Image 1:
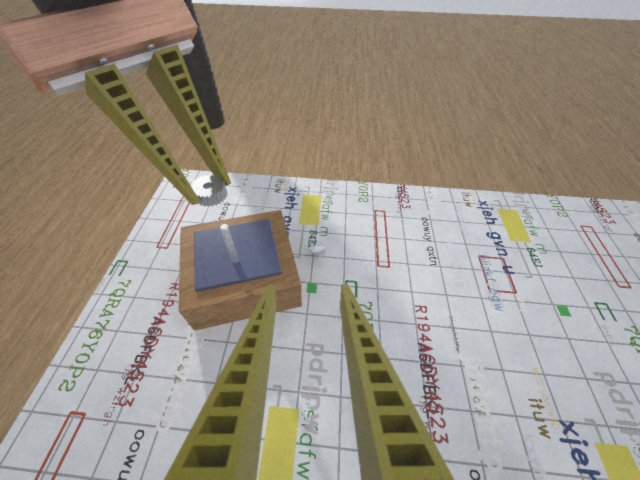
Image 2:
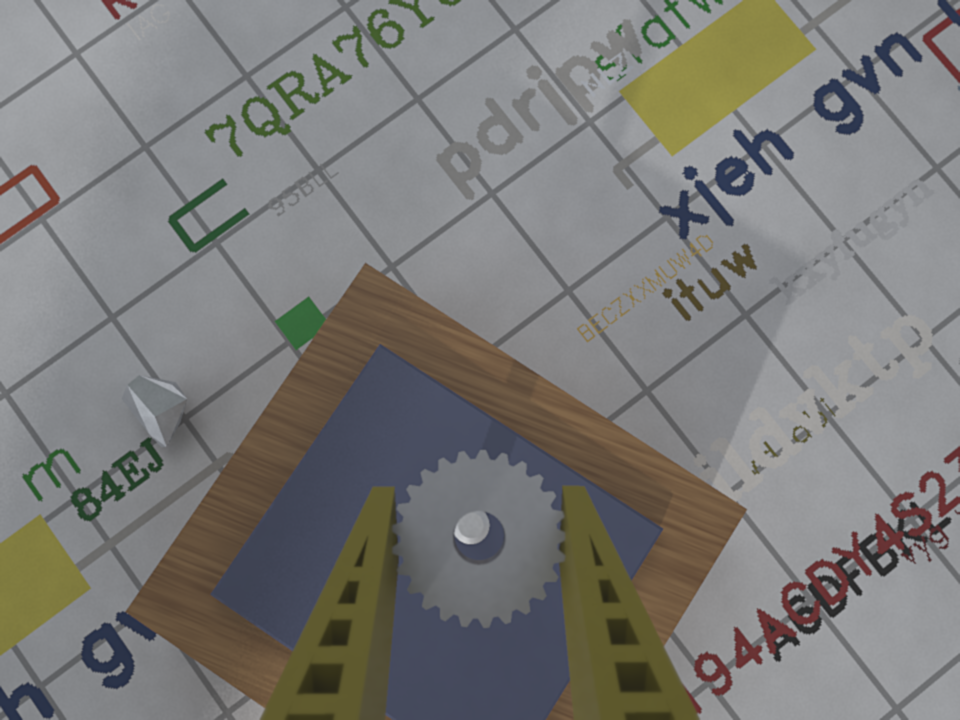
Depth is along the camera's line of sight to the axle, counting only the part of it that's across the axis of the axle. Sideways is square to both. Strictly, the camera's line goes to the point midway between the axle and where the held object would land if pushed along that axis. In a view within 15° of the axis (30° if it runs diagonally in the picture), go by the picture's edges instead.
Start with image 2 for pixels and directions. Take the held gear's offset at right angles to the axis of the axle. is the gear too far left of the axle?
no
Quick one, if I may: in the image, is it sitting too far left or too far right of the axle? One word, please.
right
